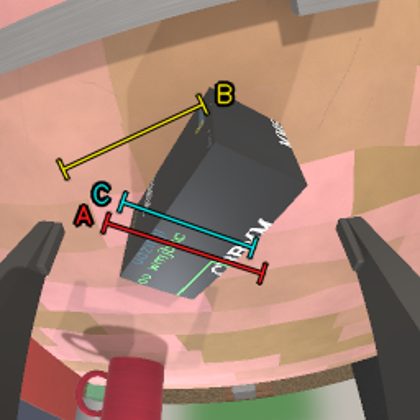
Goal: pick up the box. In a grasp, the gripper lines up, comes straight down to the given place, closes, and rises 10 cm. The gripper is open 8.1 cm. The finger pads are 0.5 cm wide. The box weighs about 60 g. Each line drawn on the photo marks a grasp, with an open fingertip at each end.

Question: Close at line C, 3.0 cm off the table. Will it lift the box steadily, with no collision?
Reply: Yes.
